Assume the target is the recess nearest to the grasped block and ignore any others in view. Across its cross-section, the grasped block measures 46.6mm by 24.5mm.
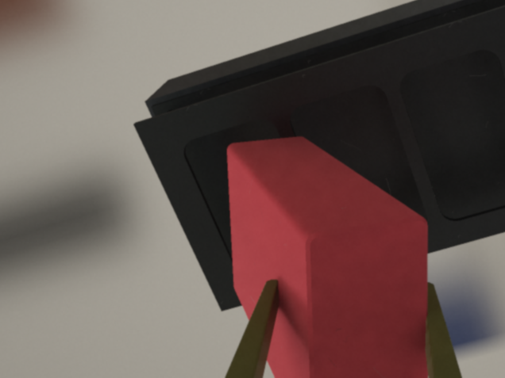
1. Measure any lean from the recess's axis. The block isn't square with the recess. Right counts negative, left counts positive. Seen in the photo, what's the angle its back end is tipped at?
-18°
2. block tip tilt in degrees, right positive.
-18
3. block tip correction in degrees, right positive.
18
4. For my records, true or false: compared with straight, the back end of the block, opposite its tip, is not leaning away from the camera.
True
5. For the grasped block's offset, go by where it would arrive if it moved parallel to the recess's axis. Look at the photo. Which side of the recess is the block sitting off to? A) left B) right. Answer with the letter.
B
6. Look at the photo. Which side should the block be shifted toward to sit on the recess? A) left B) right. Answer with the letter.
A
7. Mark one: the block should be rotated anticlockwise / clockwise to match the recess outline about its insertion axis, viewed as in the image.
anticlockwise
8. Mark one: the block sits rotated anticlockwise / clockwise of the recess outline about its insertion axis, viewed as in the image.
clockwise
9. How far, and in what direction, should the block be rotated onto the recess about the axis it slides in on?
19 degrees counterclockwise
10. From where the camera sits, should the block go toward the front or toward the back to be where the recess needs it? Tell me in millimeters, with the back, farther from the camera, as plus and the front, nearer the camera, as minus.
+3.3 mm
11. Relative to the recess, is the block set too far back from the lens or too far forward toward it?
Too far forward toward the lens, 3.3 mm.
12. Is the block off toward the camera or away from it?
toward
